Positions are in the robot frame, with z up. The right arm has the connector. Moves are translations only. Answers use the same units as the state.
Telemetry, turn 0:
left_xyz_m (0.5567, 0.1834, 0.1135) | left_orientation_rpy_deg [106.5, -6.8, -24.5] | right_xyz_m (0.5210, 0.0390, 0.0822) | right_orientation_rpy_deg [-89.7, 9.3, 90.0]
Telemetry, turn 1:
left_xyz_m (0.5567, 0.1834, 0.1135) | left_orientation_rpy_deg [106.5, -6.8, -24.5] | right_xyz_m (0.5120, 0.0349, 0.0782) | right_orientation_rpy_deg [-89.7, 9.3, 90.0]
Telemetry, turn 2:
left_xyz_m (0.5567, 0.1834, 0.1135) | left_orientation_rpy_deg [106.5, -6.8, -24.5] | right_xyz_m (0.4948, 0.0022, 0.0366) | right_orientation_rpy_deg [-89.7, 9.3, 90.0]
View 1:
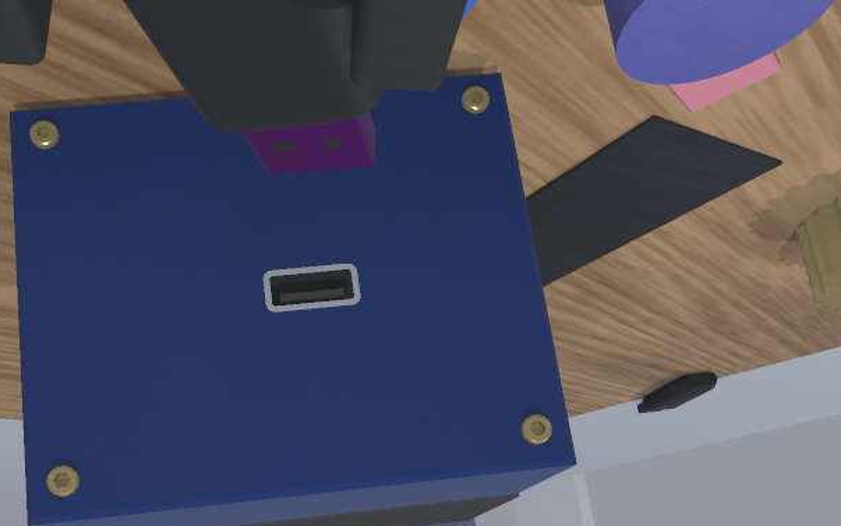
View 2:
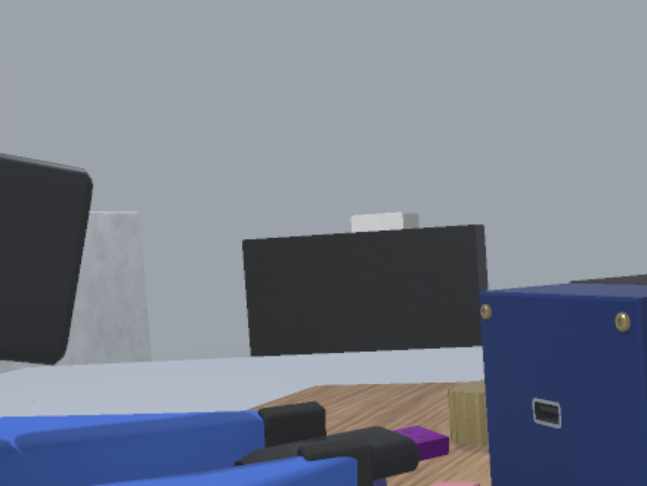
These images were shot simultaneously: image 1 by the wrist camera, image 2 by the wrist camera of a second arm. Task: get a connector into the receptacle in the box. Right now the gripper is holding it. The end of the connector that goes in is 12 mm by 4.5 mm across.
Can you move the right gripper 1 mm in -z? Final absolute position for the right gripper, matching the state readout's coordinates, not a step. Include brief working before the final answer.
Now at (0.4948, 0.0022, 0.0366)
Move by (0.0000, 0.0000, -0.0010)
x: 0.4948 + 0.0000 = 0.4948
y: 0.0022 + 0.0000 = 0.0022
z: 0.0366 - 0.0010 = 0.0356
So: (0.4948, 0.0022, 0.0356)
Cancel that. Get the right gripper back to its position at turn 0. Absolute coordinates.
(0.5210, 0.0390, 0.0822)
